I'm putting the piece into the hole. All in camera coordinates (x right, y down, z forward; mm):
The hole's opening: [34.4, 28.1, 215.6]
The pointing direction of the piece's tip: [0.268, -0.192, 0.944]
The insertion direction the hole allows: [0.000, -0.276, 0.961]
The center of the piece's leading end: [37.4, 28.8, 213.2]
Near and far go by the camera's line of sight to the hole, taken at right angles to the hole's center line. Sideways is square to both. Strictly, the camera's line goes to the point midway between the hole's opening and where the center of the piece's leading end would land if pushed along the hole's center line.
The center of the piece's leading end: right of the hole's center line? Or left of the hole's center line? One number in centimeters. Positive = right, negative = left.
+0.27
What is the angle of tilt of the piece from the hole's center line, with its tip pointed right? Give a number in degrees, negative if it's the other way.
+13
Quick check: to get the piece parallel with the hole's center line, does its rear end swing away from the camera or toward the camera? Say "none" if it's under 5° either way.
Away
